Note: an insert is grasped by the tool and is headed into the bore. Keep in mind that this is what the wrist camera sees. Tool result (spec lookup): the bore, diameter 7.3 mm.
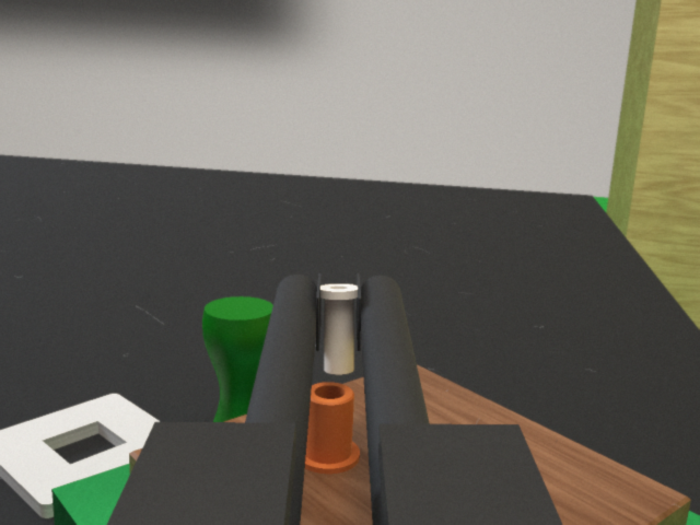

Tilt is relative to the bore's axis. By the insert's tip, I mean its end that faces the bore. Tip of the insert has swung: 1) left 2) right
2
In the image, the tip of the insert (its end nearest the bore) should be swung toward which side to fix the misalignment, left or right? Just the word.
left
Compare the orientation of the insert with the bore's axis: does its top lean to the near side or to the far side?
far side
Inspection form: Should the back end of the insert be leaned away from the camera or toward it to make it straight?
The back end should be leaned 8° toward the camera.
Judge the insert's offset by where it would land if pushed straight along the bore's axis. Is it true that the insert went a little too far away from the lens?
Yes
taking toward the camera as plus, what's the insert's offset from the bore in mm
-5 mm
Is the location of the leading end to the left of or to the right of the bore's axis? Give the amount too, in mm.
right, 2 mm
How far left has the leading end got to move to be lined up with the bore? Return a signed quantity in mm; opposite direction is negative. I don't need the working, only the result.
2
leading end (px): (338, 370)
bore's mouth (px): (329, 392)
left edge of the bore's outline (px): (314, 391)
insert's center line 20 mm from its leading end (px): (338, 289)
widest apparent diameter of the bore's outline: 31 px
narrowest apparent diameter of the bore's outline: 14 px
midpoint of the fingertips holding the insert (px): (338, 298)
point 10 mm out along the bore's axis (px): (331, 353)
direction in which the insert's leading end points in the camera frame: [0.00, 0.99, 0.15]
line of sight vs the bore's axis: 64°
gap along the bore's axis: 4 mm
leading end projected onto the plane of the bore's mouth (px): (338, 384)
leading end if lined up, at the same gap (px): (330, 377)
